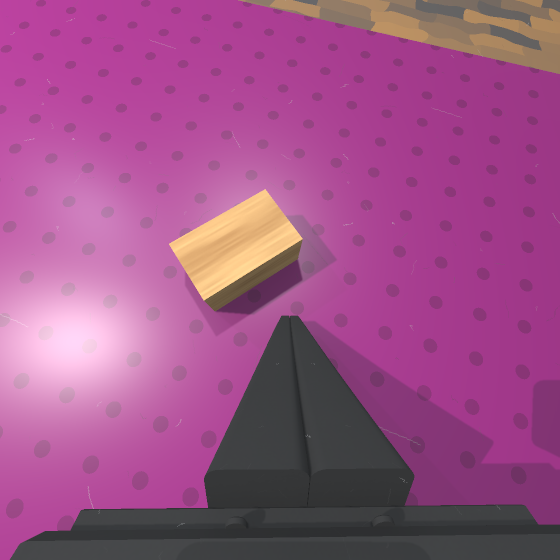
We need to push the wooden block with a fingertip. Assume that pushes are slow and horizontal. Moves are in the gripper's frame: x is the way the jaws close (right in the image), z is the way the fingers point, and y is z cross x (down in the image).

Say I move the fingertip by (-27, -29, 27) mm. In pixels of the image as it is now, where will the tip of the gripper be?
(240, 257)

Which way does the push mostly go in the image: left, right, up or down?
up

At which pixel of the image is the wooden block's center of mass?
(239, 252)

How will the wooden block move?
It slides along with almost no turn.
